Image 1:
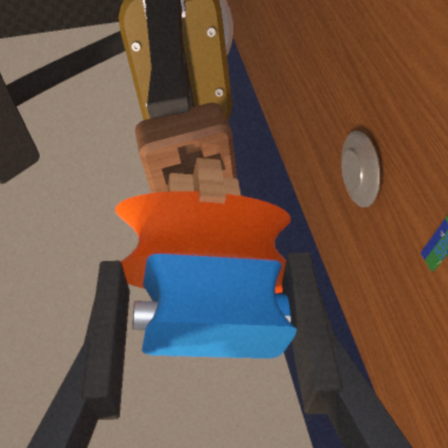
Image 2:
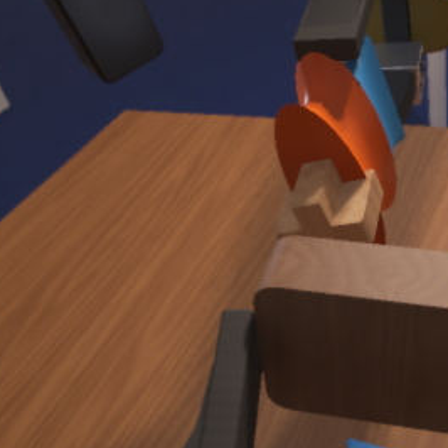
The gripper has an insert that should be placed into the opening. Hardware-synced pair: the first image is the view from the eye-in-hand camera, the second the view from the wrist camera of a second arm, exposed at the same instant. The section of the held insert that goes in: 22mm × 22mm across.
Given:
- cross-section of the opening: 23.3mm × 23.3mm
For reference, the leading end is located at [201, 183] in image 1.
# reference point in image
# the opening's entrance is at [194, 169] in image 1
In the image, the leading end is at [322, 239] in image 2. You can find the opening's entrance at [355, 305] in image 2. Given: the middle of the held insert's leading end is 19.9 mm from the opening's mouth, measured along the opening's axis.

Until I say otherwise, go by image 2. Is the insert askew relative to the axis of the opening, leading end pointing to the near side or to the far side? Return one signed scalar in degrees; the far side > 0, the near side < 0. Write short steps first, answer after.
Leading end at [322, 239]
50 mm back along its center line: [357, 107]
If it were straight, that would be at [359, 129]
The difference has a component of 22.2 px to the near side
At about 3.23 px/mm, that's 22.2 / 3.23 = 6.9 mm
Its tail end leans asin(6.9 / 50) = 8° that way, so its leading end points to the far side
Answer: 8
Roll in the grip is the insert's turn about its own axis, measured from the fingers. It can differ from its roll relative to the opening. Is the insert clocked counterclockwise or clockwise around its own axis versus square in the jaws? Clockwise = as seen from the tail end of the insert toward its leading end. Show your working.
Across its leading end, its midline runs from [282, 244] to [365, 233]
Square in the fingers, that would run from [279, 238] to [367, 240]
So it's rolled about 12° clockwise
Answer: Clockwise
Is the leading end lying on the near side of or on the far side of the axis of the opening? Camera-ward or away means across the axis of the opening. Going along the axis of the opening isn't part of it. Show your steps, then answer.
Image 2: leading end at [322, 239], opening at [355, 305]
Image 1: leading end at [201, 183], opening at [194, 169]
Let g be the gap along the axis, d the offset away from image 2's camera, and s the offset to the right in image 2
s ≈ -10.7 mm
In image 2 it looks 12.8 mm out along the axis: 0.71 g - 0.7 d - 0.04 s = 12.8
In image 1 it looks 0.9 mm across the axis (right is positive): 0.99 d + 0.16 s = 0.9
Solving: g = 20.0 mm, d = 2.6 mm
Answer: Far side
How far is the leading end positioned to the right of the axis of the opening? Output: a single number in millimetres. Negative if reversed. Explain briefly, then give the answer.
Leading end at [322, 239], opening at [355, 305]
Gap along the axis ≈ 19.9 mm
Pushed straight in, it lands at [302, 299]
Its miss has a component of 52.5 px left
Scale that way ≈ 4.92 px/mm
Offset = 52.5 / 4.92 = 10.7 mm
Answer: -10.7
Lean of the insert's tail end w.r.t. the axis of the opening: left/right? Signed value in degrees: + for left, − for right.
3
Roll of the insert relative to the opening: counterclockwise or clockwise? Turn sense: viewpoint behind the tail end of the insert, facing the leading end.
Clockwise
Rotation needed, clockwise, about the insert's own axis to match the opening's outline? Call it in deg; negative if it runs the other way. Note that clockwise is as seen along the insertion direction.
-19
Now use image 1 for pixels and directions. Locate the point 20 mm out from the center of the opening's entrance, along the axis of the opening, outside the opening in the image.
[206, 206]
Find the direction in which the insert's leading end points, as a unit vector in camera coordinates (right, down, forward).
[-0.04, -0.75, 0.66]
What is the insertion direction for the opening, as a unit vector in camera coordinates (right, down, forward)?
[-0.18, -0.73, 0.66]
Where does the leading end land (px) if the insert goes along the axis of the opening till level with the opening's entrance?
[189, 146]
